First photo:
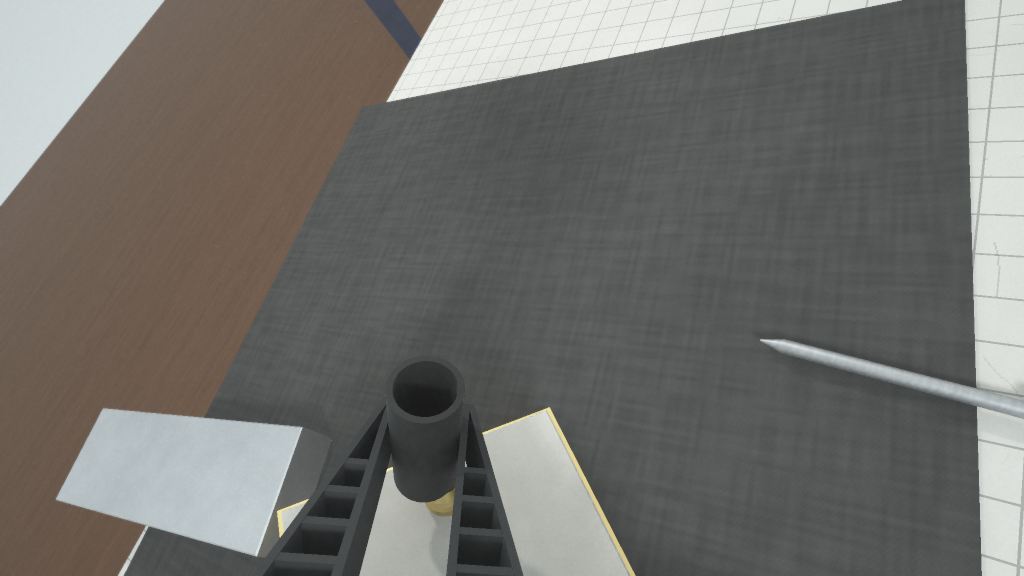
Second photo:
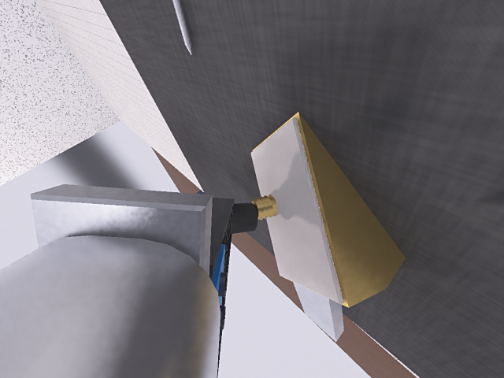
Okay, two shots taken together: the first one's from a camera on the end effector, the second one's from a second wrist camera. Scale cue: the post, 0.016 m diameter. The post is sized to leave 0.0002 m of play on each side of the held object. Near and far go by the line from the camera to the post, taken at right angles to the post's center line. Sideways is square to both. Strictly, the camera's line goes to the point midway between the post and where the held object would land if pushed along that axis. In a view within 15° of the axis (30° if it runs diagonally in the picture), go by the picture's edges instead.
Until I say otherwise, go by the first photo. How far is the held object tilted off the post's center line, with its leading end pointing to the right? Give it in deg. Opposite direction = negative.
-8
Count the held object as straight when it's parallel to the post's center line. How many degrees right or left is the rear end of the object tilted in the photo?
8° right.
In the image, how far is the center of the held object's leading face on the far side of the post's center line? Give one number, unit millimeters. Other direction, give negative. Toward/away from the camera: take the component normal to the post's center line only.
1.9
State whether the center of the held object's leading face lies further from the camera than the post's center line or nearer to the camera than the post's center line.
Further
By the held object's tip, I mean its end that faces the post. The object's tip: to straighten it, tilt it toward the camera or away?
Toward, by 4°.
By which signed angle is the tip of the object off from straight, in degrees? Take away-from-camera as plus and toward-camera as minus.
+4°
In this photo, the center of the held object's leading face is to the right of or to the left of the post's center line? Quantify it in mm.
Left, 4.3 mm
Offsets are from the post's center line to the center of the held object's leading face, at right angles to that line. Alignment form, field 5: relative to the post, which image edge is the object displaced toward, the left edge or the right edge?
Left edge
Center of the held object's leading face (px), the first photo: (425, 471)
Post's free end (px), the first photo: (441, 475)
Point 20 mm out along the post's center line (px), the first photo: (431, 445)
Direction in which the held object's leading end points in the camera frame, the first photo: [-0.12, 0.67, 0.73]
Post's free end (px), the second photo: (254, 209)
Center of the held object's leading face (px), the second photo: (251, 216)
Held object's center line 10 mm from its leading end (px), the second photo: (238, 218)
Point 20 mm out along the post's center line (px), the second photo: (227, 216)
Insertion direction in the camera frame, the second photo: [0.91, -0.18, 0.37]
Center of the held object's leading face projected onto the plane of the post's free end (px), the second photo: (255, 215)
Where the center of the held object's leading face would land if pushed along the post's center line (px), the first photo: (426, 475)
